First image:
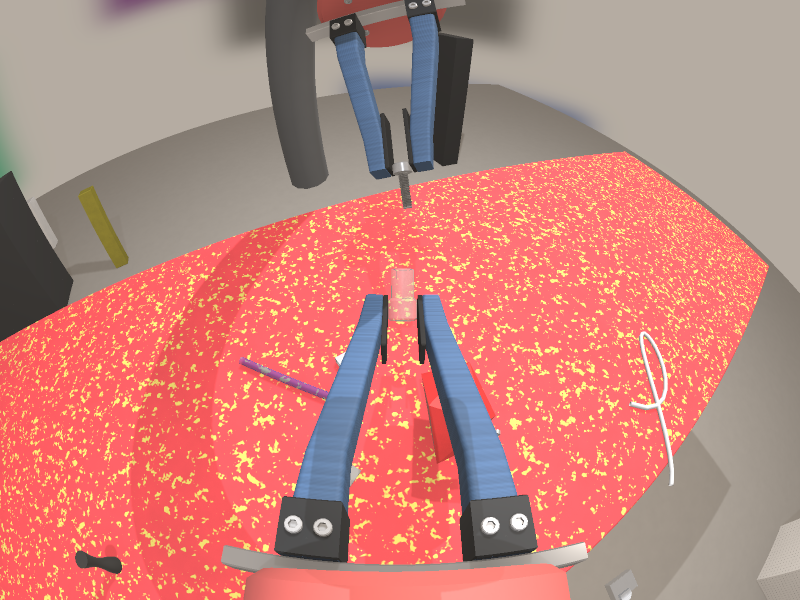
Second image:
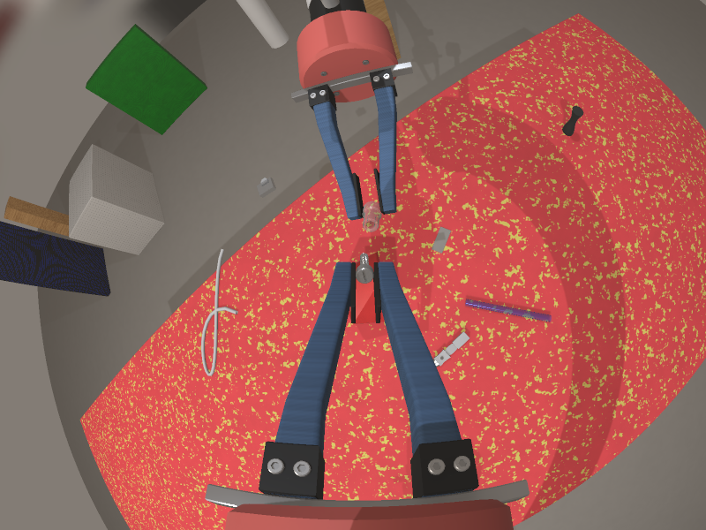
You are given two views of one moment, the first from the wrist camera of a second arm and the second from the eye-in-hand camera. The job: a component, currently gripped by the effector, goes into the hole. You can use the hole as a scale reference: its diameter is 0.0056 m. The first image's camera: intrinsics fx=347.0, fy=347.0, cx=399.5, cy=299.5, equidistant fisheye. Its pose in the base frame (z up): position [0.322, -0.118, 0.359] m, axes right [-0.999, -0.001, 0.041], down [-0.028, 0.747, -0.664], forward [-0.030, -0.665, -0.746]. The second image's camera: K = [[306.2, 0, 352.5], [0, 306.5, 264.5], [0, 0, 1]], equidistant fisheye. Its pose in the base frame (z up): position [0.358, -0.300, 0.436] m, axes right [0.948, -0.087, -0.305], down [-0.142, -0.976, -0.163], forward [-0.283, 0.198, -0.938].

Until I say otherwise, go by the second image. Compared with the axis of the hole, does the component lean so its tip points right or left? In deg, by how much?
5° left

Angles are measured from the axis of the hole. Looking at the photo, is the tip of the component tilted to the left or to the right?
To the left.

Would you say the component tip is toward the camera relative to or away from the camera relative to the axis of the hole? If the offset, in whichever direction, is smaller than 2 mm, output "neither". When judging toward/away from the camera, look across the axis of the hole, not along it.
Away

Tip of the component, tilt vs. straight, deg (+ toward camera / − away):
-10°

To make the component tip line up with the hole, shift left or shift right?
Right

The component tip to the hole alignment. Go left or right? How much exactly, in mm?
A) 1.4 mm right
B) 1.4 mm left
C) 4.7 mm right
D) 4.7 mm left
A
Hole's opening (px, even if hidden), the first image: [402, 269]
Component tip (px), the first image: [407, 208]
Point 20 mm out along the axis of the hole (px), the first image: [402, 227]
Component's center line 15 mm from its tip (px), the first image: [403, 178]
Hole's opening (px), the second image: [370, 225]
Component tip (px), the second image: [364, 256]
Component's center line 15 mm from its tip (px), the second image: [364, 269]
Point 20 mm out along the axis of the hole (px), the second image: [368, 242]
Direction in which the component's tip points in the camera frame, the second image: [0.01, -0.48, 0.87]
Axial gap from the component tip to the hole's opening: 30.3 mm
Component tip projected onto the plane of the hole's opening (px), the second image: [367, 229]
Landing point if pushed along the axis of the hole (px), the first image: [407, 269]
